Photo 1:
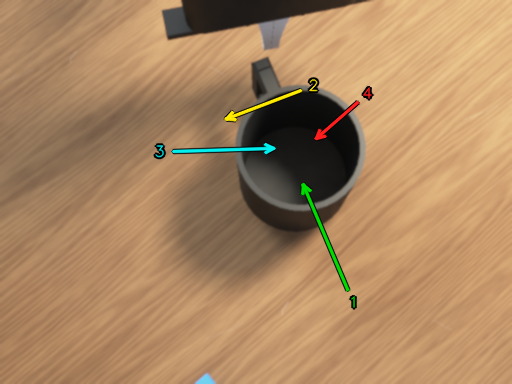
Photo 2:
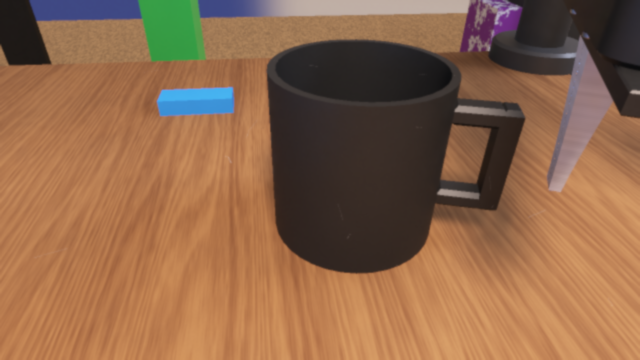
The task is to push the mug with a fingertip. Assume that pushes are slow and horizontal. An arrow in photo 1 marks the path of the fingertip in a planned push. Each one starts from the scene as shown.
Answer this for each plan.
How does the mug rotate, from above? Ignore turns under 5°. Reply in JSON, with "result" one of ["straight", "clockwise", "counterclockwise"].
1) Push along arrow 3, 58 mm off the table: {"result": "straight"}
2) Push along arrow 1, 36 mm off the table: {"result": "straight"}
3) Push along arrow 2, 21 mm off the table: {"result": "counterclockwise"}
